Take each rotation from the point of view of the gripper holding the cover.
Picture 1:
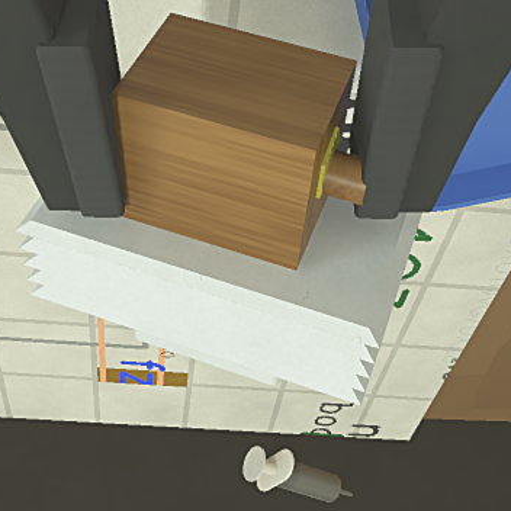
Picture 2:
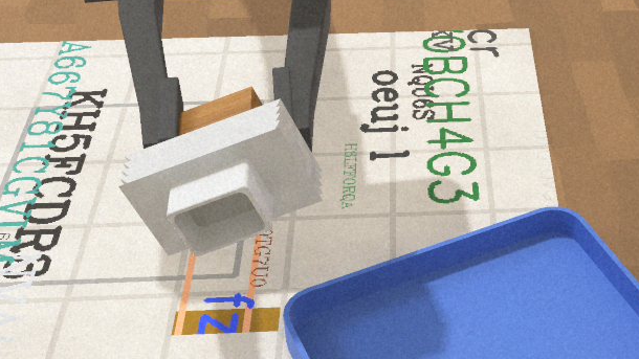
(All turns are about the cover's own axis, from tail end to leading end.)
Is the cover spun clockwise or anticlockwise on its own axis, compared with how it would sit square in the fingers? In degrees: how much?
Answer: 20° clockwise
